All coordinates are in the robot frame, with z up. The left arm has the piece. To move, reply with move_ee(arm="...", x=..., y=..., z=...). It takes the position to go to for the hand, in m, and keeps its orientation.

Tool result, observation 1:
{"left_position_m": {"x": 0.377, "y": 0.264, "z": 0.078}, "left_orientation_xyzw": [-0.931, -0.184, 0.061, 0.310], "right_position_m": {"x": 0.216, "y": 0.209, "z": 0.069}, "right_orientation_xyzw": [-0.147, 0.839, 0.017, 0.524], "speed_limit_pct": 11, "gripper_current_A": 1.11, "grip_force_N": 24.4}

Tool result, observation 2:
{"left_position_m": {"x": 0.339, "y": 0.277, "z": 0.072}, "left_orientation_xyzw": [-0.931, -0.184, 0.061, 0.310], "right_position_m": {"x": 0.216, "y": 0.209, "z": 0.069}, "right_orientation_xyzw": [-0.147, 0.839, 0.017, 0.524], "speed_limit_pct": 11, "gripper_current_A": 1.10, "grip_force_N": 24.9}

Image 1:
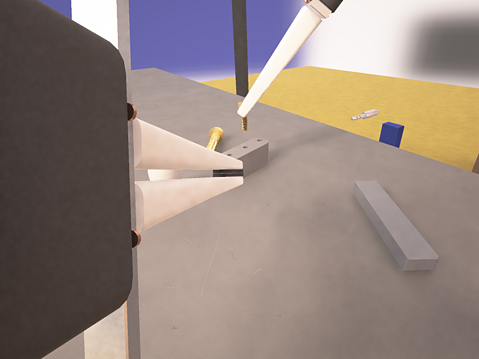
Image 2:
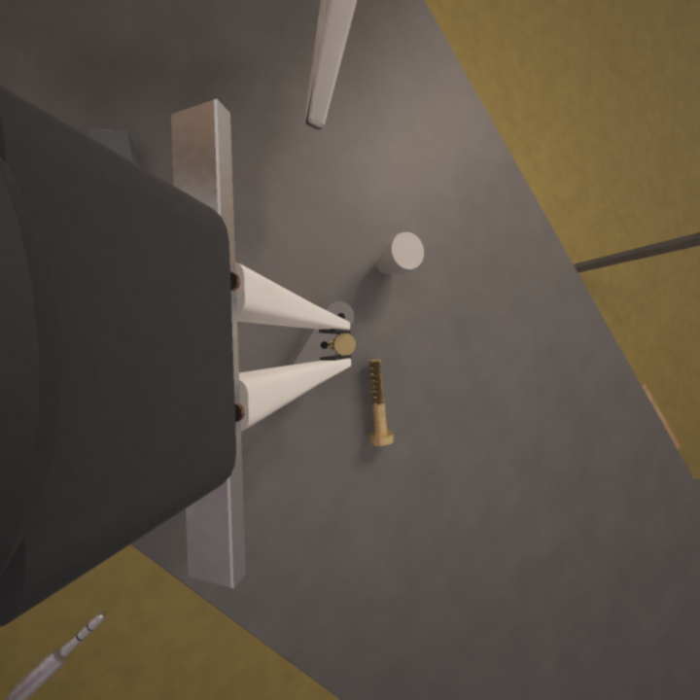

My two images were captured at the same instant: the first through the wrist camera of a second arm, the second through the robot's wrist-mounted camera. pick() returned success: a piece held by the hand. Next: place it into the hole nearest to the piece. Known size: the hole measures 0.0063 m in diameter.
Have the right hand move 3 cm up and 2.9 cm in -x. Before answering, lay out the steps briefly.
Now at {"x": 0.216, "y": 0.209, "z": 0.069}
Move by {"x": -0.029, "y": 0.000, "z": 0.030}
x: 0.216 - 0.029 = 0.187
y: 0.209 + 0.000 = 0.209
z: 0.069 + 0.030 = 0.099
Answer: move_ee(arm="right", x=0.187, y=0.209, z=0.099)
